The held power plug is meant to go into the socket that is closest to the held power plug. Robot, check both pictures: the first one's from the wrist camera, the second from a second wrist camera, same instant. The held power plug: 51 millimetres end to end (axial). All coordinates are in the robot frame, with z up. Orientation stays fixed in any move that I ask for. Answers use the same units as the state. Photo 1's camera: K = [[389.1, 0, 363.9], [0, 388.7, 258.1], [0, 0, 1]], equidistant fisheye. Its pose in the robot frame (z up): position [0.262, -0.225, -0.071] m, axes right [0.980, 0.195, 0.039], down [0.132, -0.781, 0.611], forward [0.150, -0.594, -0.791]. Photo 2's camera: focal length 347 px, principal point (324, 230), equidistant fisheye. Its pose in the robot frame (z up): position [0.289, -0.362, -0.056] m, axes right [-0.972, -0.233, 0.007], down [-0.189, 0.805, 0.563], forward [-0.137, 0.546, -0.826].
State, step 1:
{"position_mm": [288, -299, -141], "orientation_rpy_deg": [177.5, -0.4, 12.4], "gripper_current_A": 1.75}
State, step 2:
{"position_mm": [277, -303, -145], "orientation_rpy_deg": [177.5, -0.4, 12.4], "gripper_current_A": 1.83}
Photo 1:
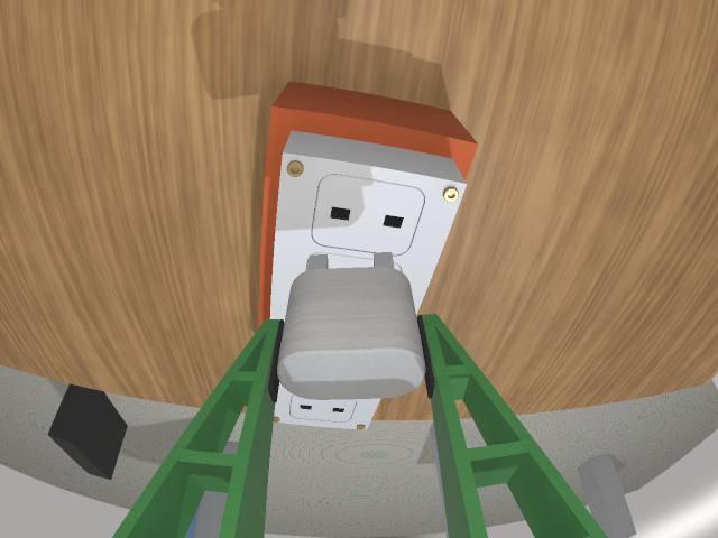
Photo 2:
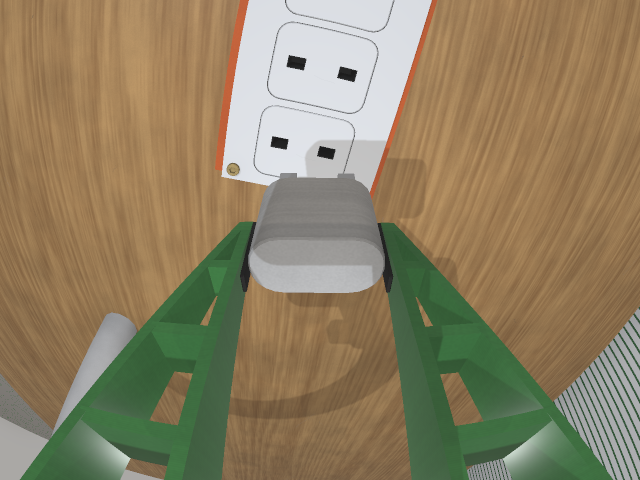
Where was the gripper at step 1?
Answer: [288, -299, -141]

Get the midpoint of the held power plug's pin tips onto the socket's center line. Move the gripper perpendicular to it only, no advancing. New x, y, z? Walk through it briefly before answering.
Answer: Now at [277, -303, -145]
Move by [7, 0, 0]
x: 277 + 7 = 284
y: -303 + 0 = -303
z: -145 + 0 = -145
=> [284, -303, -145]
